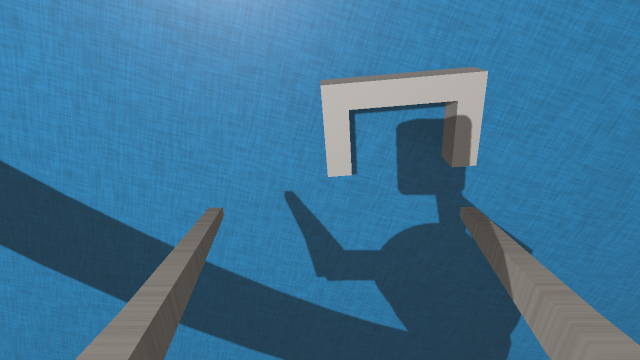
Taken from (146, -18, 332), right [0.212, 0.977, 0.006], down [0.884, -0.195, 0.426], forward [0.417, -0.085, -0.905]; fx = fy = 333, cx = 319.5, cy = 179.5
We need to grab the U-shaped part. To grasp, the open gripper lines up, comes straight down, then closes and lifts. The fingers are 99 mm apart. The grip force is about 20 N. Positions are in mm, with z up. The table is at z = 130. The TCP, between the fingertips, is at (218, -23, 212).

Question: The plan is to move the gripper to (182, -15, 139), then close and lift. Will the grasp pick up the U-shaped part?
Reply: No.

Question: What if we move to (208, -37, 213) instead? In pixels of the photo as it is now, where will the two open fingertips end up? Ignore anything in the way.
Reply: (182, 199) and (426, 198)

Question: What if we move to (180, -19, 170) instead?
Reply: (228, 98) and (433, 99)
